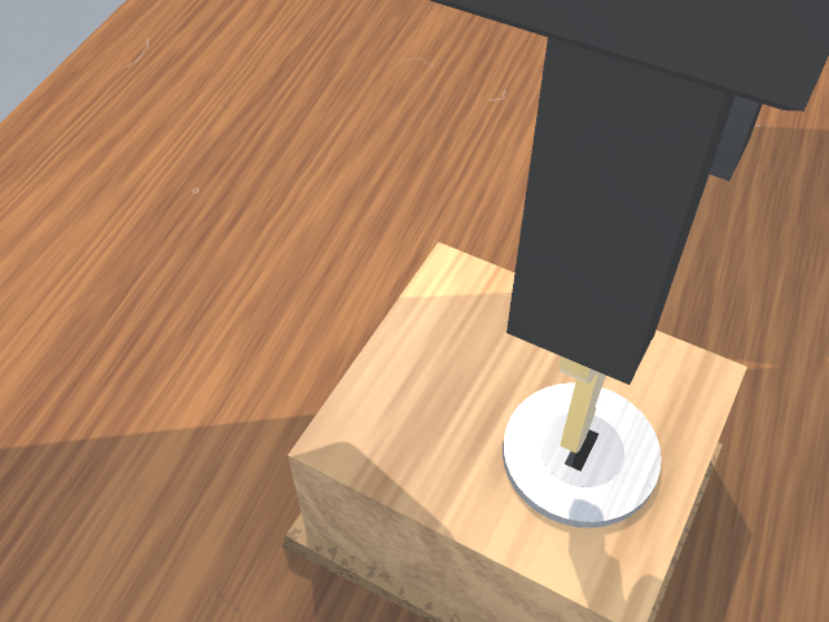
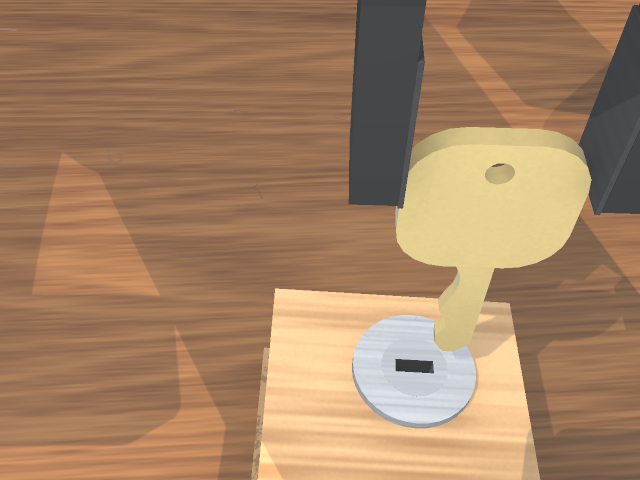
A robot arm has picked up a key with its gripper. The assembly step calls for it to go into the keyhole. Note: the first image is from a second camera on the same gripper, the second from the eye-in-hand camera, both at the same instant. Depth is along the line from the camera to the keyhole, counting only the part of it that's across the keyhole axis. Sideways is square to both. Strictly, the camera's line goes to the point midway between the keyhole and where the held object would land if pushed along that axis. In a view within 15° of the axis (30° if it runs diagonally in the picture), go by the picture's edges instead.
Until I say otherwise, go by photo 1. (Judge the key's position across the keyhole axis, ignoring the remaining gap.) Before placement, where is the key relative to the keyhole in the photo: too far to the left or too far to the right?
It's too far to the left.
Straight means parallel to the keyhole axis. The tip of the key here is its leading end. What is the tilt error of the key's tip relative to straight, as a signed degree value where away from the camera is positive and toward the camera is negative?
-2.9°
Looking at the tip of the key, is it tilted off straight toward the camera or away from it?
Toward
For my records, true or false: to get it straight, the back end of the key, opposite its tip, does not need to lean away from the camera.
True
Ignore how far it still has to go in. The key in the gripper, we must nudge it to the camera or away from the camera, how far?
Away from the camera, 4.5 mm.
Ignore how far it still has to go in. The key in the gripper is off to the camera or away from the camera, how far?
To the camera, 4.5 mm.
